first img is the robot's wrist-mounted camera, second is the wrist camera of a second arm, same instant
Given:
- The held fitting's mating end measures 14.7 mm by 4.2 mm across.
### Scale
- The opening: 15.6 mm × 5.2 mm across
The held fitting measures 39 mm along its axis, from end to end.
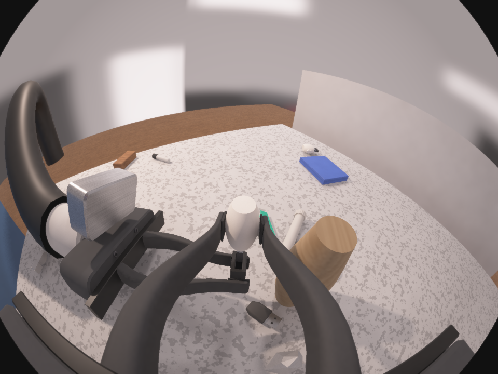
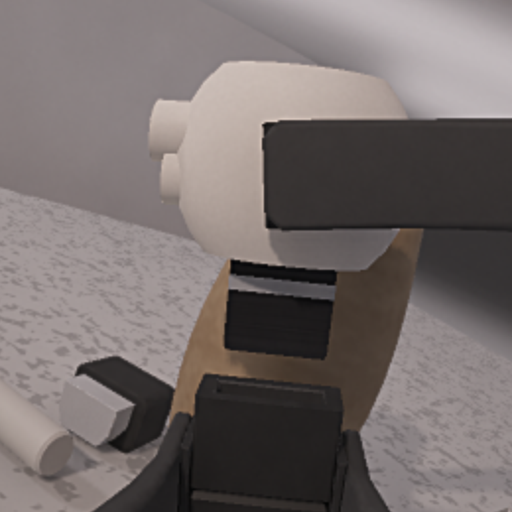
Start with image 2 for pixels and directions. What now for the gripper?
It's lined up and straight, so guide it straight in.
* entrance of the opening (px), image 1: (239, 260)
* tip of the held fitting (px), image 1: (239, 254)
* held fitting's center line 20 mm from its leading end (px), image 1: (241, 231)
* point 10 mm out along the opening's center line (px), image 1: (239, 250)
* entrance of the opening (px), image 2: (270, 391)
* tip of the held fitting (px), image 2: (275, 351)
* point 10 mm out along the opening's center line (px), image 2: (277, 325)
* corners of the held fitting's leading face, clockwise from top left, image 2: (228, 342), (322, 352), (323, 360), (225, 349)
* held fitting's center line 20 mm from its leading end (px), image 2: (290, 211)
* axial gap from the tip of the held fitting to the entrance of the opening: 6.2 mm
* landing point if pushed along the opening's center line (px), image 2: (270, 391)
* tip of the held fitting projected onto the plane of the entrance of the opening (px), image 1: (239, 260)
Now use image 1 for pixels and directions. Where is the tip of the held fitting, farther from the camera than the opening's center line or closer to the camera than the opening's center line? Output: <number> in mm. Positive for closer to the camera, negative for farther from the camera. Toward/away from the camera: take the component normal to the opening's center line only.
0.0
